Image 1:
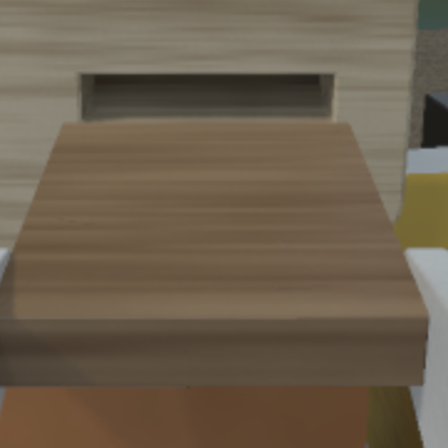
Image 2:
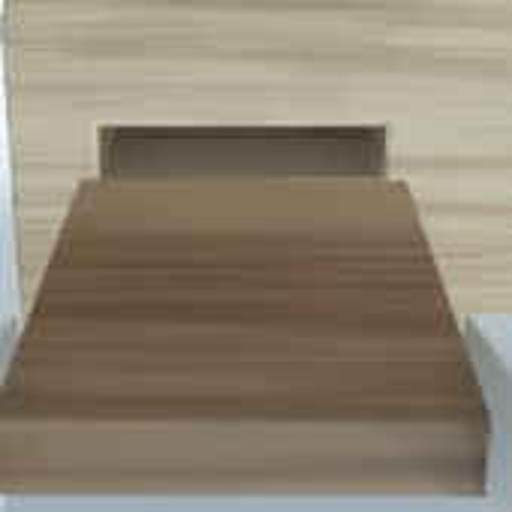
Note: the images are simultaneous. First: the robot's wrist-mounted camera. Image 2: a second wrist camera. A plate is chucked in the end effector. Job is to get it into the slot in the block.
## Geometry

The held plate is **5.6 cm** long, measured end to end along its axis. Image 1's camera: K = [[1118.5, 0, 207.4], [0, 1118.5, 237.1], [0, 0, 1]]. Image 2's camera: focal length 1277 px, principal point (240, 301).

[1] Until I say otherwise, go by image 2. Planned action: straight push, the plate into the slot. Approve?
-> Yes. It's lined up and straight, so guide it straight in.
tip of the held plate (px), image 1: (206, 147)
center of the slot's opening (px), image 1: (207, 99)
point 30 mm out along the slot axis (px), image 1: (207, 167)
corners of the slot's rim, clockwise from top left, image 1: (79, 75), (335, 75), (332, 123), (81, 123)
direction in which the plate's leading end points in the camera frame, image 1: [-0.01, -0.39, 0.92]
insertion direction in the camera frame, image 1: [0.00, -0.39, 0.92]
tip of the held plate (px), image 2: (243, 207)
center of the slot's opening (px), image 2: (241, 153)
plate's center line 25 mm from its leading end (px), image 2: (242, 294)
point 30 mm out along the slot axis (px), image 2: (241, 233)
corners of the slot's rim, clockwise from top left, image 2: (96, 125), (386, 125), (384, 180), (98, 180)
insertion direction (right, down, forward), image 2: [0.00, -0.40, 0.92]
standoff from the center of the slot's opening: 22 mm
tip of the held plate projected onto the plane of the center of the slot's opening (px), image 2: (243, 152)
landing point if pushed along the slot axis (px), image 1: (205, 100)
